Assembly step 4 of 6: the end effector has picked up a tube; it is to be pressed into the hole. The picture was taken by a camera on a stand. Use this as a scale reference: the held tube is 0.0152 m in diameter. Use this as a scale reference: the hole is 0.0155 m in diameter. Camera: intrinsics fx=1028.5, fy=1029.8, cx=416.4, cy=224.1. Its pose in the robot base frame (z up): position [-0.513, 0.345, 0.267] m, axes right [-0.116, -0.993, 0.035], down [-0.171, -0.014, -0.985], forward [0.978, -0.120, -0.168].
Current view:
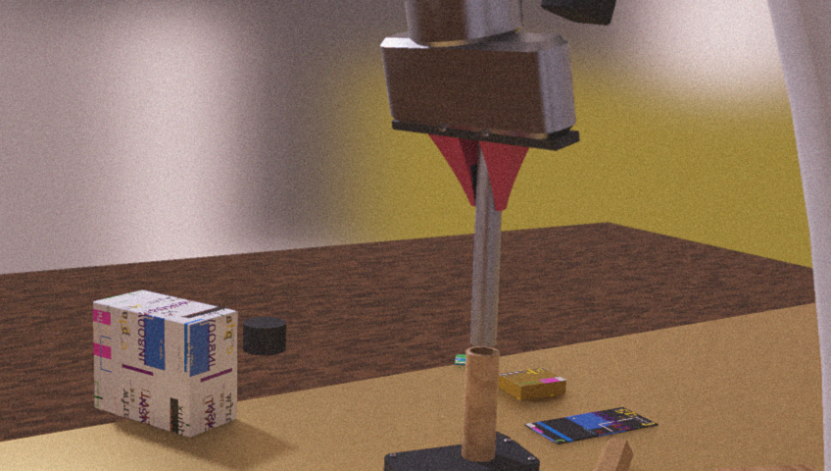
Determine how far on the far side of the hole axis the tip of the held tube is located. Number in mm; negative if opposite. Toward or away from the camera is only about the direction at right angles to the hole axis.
0
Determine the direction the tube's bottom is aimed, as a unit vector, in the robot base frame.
[-0.01, 0.00, -1.00]
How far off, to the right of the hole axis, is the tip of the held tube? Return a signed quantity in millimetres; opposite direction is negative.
0
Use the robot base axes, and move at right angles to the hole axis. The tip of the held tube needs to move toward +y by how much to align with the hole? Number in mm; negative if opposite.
0
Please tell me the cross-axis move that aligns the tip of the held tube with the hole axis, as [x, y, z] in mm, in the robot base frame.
[-0.1, -0.1, 0.0]
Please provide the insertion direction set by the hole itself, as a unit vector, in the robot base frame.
[0.00, 0.00, -1.00]
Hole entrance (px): (483, 351)
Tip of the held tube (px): (483, 343)
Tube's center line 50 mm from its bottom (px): (486, 259)
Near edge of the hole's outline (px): (482, 354)
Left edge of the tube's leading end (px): (470, 342)
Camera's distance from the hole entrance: 60.9 cm
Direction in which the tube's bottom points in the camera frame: [-0.03, 0.99, 0.16]
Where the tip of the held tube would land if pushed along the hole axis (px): (482, 350)
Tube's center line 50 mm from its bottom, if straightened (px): (487, 259)
